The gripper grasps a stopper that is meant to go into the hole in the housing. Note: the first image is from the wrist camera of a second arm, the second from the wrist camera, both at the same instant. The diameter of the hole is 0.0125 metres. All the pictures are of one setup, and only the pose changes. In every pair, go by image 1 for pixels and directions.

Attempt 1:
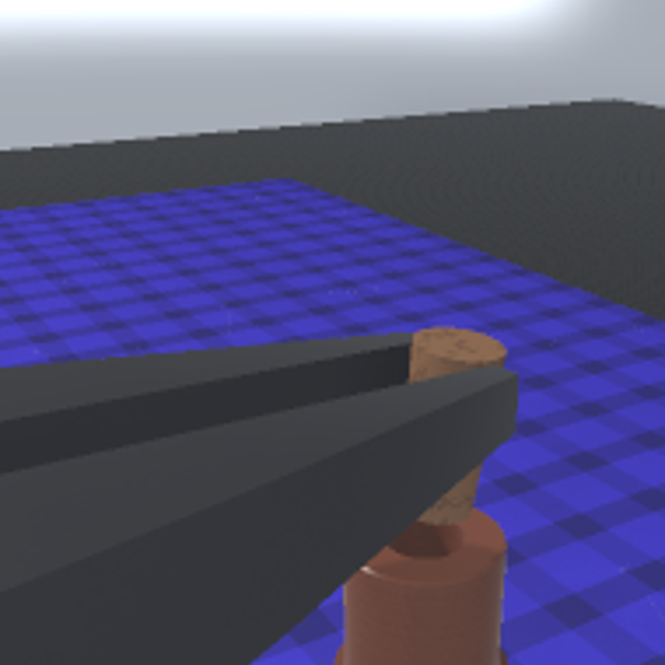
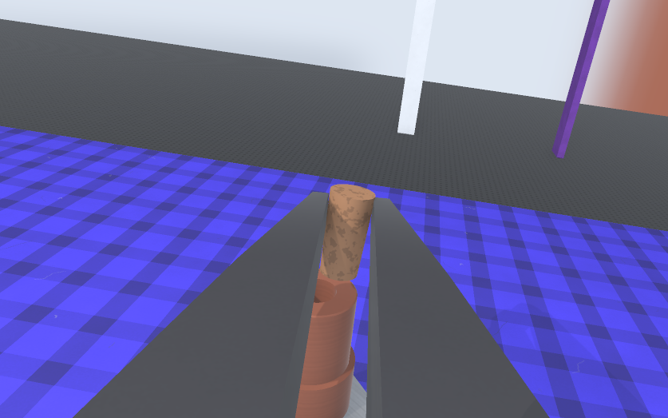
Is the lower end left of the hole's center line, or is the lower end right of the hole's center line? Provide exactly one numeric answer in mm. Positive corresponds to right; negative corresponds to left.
1

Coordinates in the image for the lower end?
x=434, y=504

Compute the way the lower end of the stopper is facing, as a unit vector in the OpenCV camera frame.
[-0.12, 0.89, 0.45]

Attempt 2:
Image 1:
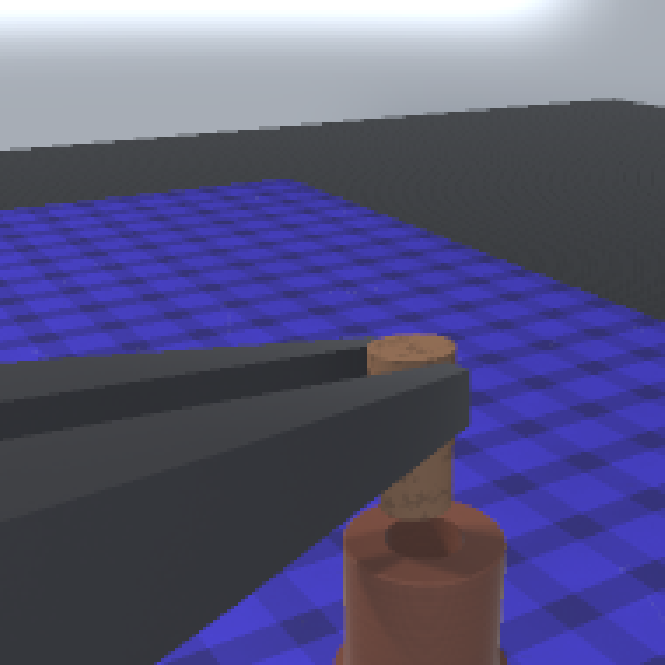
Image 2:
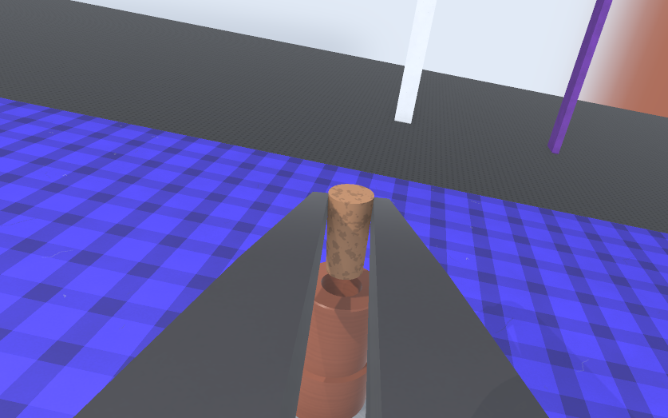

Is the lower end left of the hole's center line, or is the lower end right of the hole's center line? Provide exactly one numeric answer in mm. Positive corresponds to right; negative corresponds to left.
-1

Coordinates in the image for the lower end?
x=416, y=503

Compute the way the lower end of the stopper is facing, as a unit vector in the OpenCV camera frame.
[0.03, 0.91, 0.42]

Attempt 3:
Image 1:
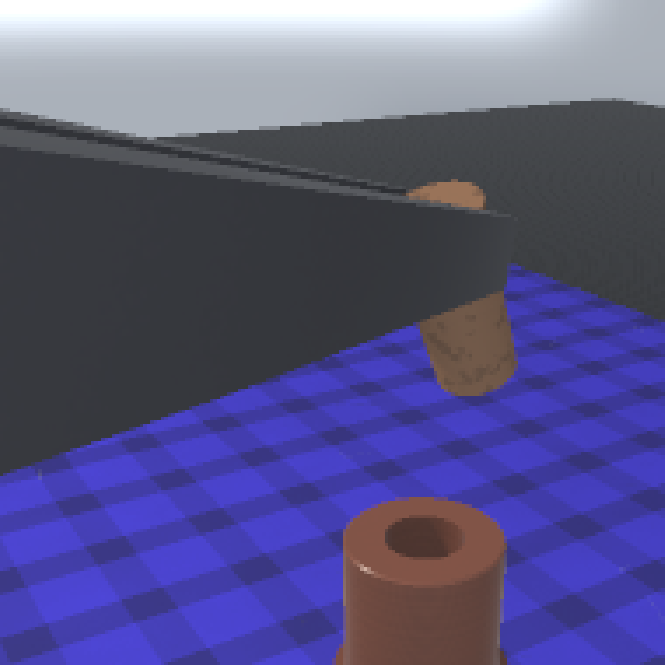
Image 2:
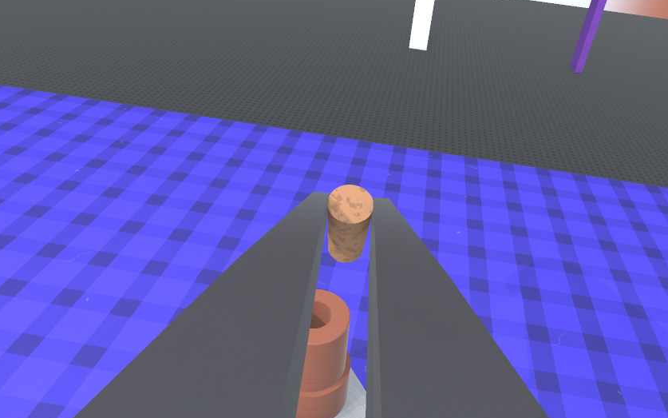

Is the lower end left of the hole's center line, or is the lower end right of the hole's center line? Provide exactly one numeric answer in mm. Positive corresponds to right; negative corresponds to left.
7

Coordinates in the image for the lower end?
x=477, y=369

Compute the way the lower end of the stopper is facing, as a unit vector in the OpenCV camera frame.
[0.27, 0.71, 0.65]

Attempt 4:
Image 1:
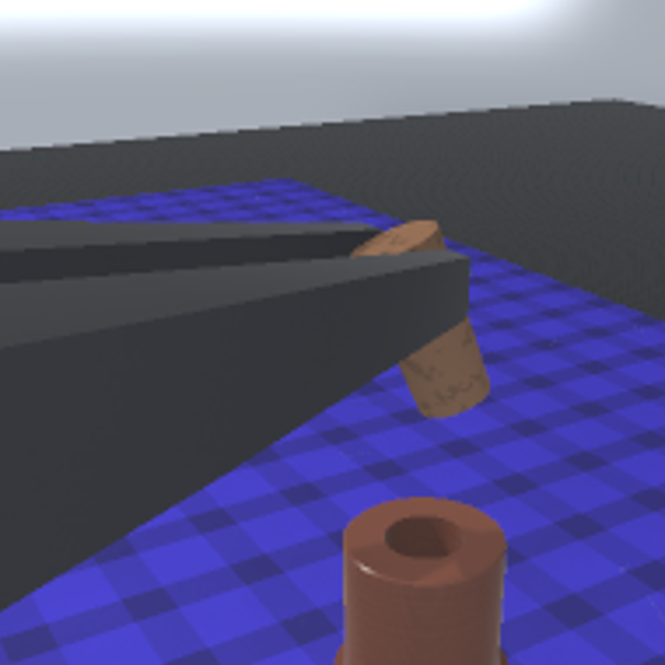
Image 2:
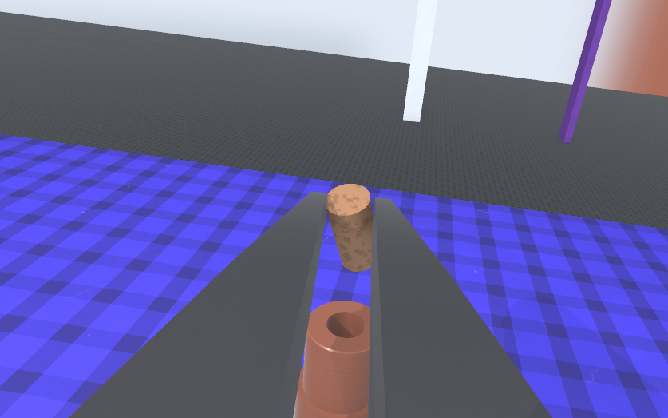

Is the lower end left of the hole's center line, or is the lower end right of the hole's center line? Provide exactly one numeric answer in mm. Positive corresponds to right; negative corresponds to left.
4

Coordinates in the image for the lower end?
x=454, y=397

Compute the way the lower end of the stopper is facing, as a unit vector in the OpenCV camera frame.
[0.36, 0.81, 0.46]

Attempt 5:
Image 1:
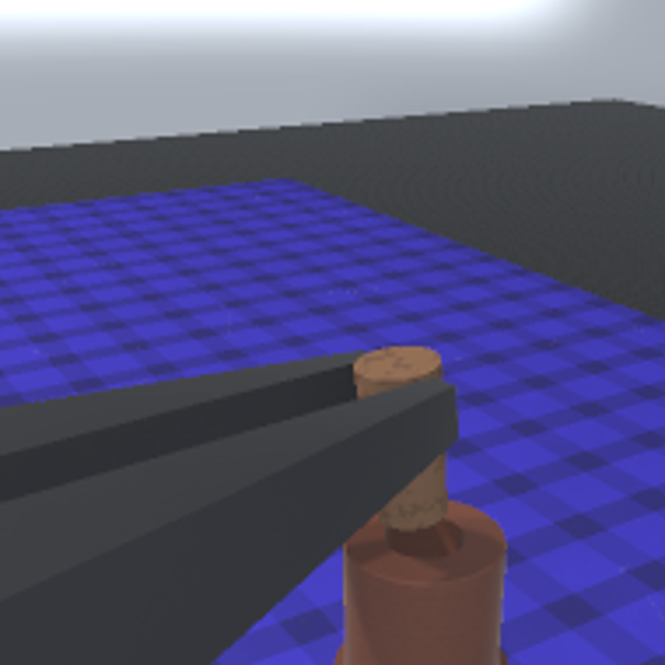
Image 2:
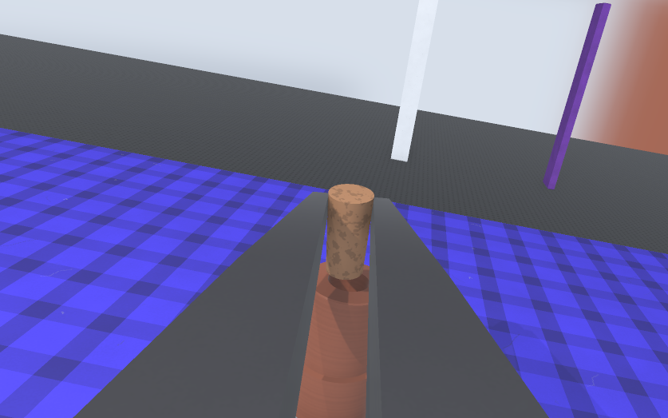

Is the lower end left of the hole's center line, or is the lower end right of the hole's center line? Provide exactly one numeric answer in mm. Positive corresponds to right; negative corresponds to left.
-2

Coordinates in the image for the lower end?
x=412, y=510

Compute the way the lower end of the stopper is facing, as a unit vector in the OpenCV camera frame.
[0.09, 0.88, 0.47]
